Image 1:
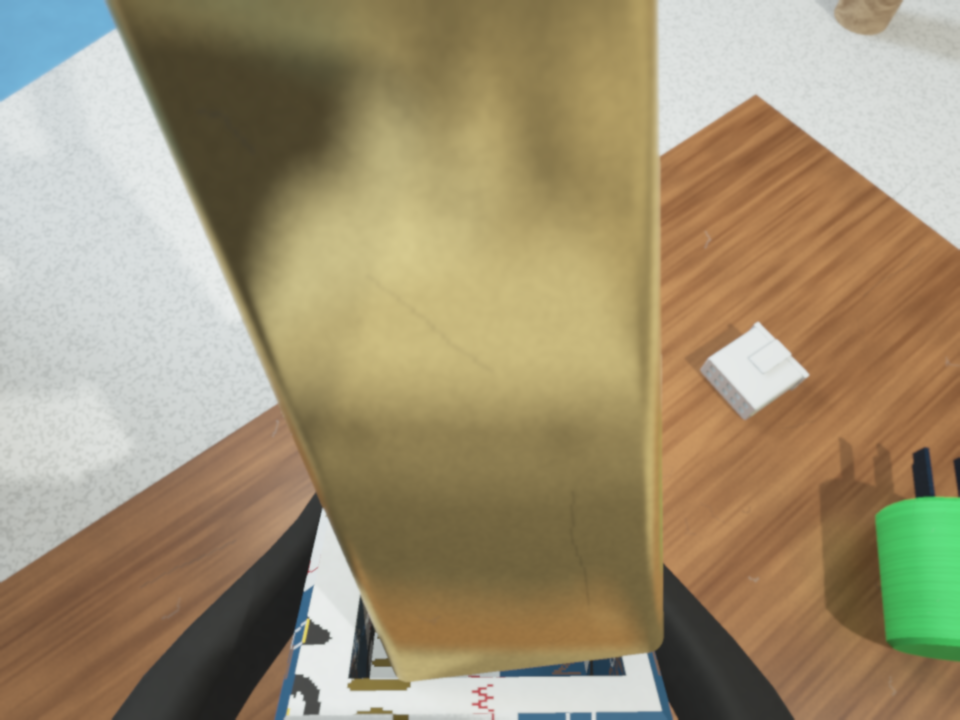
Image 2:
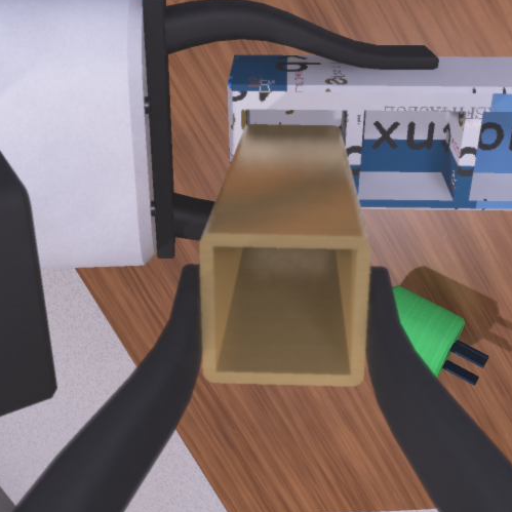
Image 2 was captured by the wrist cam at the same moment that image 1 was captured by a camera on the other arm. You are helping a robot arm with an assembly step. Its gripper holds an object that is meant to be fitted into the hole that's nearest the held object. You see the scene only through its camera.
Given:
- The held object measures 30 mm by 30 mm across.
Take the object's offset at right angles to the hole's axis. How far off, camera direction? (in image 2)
4 mm too far from the camera.

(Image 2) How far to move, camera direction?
4 mm toward the camera.

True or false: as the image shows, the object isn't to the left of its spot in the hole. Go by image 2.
False

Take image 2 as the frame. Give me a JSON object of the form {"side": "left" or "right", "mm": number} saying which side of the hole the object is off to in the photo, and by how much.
{"side": "left", "mm": 1}

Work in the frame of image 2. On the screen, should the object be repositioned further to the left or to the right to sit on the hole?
It should be repositioned further to the right.

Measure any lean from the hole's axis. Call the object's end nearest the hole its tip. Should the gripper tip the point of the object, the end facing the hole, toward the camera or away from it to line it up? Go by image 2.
Toward the camera

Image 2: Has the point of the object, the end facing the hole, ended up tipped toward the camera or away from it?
Away from it
